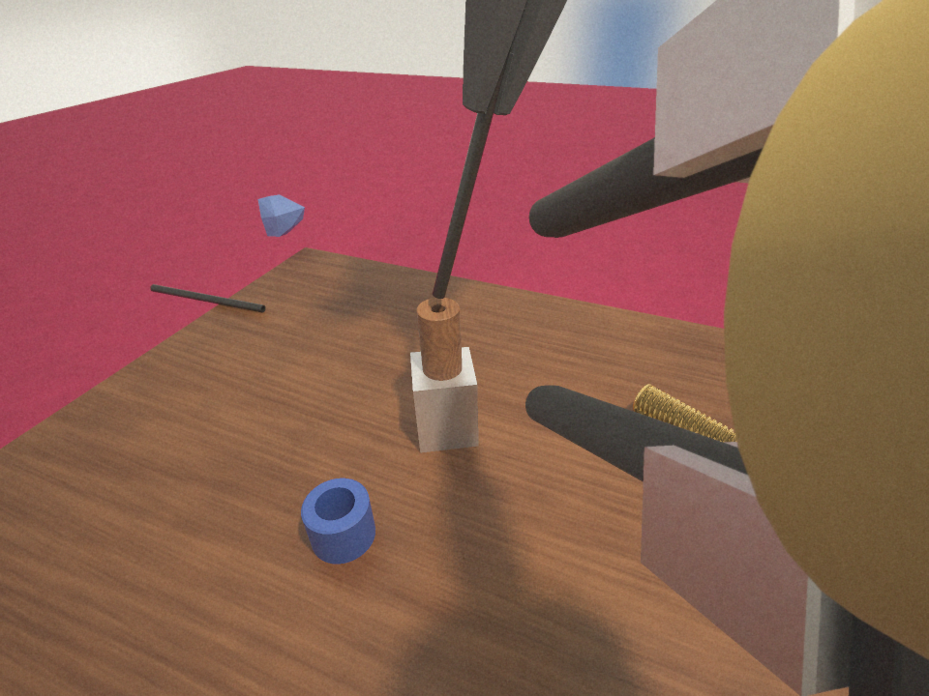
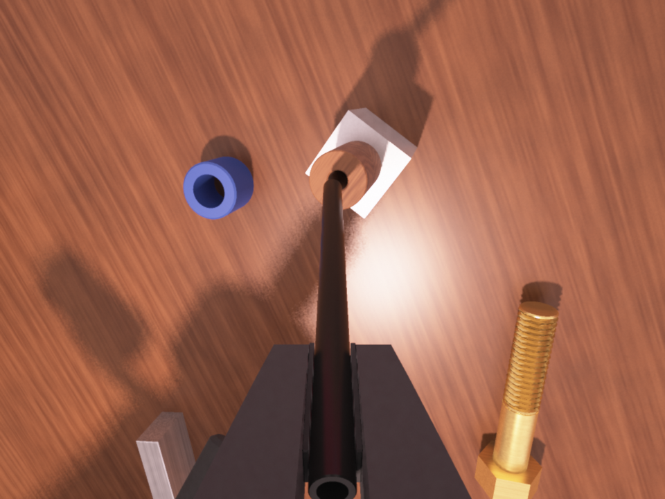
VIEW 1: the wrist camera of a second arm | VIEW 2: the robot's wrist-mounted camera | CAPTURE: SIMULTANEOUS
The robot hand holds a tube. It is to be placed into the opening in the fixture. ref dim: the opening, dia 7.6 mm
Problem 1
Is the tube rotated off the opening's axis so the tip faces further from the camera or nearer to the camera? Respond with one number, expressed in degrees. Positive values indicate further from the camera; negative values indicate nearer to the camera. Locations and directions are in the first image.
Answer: -1
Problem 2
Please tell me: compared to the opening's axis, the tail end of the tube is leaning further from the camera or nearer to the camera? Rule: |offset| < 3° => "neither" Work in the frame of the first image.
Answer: neither
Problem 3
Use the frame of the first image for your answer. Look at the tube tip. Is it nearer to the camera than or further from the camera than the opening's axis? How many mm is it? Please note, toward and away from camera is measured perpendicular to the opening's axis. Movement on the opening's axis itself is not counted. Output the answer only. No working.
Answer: 1 mm nearer
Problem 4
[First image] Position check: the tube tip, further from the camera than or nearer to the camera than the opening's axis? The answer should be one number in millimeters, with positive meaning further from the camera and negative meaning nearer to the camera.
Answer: -1
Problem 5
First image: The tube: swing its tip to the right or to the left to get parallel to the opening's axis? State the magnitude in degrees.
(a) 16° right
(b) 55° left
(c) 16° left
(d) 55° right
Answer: a
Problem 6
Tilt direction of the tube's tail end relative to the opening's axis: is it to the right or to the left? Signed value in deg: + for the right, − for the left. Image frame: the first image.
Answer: 16
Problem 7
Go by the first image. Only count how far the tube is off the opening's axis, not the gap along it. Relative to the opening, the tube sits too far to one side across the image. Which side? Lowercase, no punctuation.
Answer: right
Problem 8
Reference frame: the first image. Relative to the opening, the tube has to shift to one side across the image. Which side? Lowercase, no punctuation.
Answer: left
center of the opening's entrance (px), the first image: (438, 308)
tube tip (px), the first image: (438, 295)
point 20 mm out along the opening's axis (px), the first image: (435, 273)
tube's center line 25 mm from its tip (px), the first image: (450, 251)
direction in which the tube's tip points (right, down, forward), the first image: [-0.25, 0.80, 0.55]
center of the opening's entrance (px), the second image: (337, 180)
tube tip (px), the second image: (332, 187)
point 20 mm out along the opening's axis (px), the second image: (324, 190)
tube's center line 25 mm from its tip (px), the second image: (332, 216)
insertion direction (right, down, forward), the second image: [0.23, -0.30, 0.93]
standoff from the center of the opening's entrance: 8 mm
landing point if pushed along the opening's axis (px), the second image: (337, 183)
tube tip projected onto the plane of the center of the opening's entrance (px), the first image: (439, 309)
